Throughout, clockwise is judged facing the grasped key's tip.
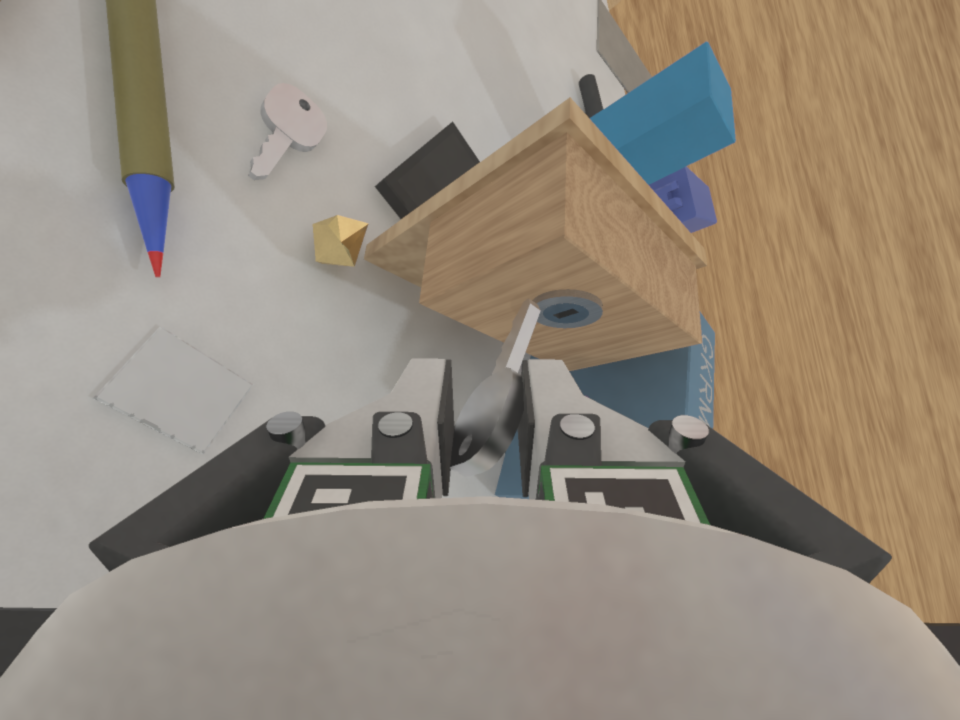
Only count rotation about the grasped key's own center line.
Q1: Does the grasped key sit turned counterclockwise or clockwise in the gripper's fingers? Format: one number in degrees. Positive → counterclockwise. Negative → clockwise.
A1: 31
